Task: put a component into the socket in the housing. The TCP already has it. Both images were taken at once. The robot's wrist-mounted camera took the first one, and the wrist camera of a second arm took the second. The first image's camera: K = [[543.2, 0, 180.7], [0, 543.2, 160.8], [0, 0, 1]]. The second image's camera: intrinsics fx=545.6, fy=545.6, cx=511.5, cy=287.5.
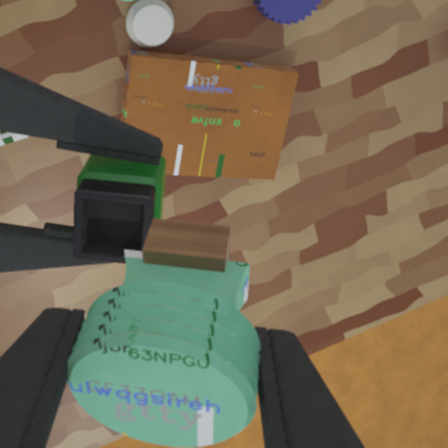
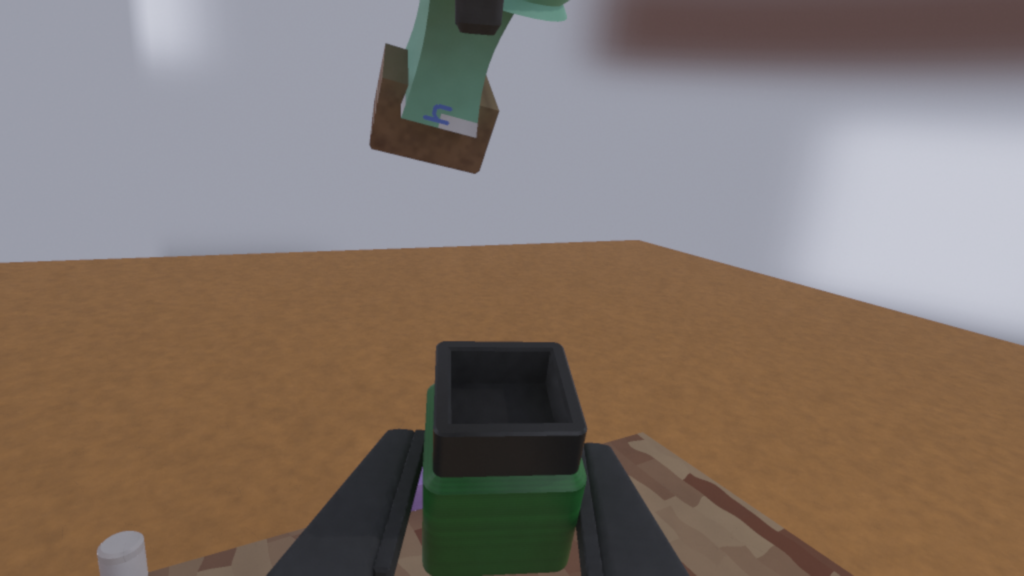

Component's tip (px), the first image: (192, 249)
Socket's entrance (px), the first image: (112, 229)
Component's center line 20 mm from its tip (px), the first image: (175, 318)
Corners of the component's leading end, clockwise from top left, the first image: (155, 218), (228, 225), (226, 279), (158, 271)
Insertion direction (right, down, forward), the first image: [0.04, -0.35, 0.94]
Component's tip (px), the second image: (423, 140)
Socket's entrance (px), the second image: (505, 381)
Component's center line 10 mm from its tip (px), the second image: (438, 80)
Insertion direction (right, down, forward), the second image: [-0.09, 0.86, 0.50]
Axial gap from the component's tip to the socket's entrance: 32.1 mm
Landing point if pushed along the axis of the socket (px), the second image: (422, 304)
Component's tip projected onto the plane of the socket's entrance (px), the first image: (194, 192)

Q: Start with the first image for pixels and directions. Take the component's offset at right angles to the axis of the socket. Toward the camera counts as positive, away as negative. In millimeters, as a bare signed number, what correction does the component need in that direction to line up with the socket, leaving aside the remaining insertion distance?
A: -16.7

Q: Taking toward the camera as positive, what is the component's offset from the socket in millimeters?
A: 16.7 mm

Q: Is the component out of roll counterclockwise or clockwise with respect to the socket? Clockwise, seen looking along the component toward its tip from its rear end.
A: Counterclockwise

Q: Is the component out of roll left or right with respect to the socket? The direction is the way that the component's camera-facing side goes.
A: Left

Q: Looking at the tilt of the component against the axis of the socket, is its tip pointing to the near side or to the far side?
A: Near side

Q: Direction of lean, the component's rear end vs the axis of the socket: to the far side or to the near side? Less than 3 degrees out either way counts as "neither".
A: Far side

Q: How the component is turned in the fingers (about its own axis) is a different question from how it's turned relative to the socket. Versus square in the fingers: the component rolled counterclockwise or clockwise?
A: Counterclockwise

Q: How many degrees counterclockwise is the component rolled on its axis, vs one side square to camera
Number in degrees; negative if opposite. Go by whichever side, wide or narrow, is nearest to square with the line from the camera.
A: 10

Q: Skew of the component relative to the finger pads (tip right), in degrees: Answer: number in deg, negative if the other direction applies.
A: 7

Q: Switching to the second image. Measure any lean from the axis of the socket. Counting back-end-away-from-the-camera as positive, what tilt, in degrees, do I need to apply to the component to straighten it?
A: 6 degrees

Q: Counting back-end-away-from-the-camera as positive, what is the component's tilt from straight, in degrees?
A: -6 degrees
